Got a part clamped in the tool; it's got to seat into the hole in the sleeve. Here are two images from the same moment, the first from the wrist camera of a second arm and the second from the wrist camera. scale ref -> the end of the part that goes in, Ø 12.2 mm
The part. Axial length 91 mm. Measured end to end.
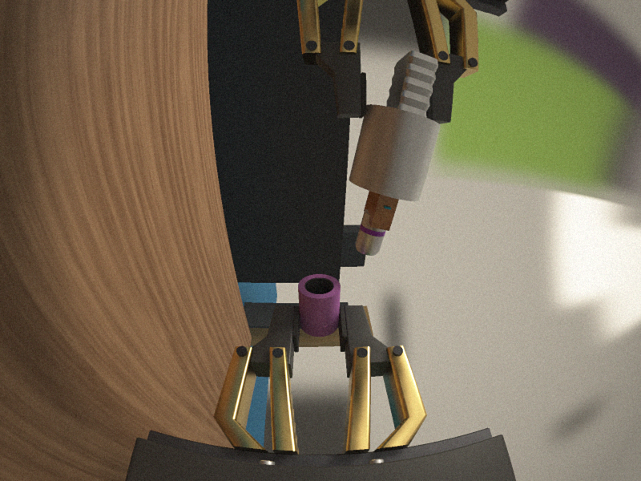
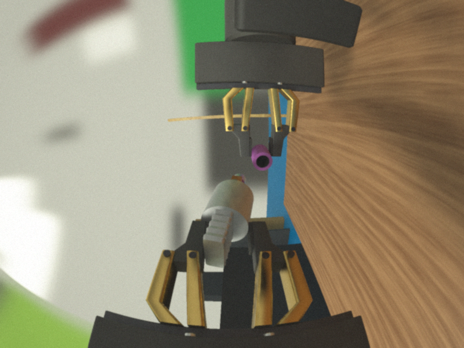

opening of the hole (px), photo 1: (319, 285)
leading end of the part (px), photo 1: (366, 250)
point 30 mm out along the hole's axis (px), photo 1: (319, 224)
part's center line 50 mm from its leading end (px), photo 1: (395, 147)
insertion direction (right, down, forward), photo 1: [0.00, 0.90, 0.43]
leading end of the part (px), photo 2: (239, 178)
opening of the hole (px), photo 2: (262, 161)
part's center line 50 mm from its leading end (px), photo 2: (228, 211)
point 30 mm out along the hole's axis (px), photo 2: (267, 176)
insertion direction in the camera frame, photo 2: [0.00, -0.46, 0.89]
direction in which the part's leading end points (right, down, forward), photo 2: [0.20, -0.47, 0.86]
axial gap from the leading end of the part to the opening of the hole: 12 mm
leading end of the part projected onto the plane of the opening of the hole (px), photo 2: (239, 172)
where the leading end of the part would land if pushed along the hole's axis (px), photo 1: (364, 271)
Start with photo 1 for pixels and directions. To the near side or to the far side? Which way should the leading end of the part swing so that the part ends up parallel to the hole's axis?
far side
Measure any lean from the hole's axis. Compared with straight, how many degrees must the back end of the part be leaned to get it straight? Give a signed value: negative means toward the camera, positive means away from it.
-3°
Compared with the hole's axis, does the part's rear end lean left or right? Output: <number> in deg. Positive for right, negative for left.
11
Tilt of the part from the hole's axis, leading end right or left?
left
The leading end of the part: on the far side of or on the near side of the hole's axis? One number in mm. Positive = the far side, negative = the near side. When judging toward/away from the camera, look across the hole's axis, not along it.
14
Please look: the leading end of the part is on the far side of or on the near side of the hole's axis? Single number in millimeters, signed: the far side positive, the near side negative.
14
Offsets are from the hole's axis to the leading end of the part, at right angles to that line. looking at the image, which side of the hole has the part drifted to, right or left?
right
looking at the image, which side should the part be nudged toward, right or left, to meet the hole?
left
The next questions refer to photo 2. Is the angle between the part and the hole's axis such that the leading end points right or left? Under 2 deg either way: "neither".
right
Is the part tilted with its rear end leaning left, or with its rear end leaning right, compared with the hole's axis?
left
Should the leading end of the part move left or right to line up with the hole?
right
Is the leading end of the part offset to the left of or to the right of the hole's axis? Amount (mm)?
left, 25 mm
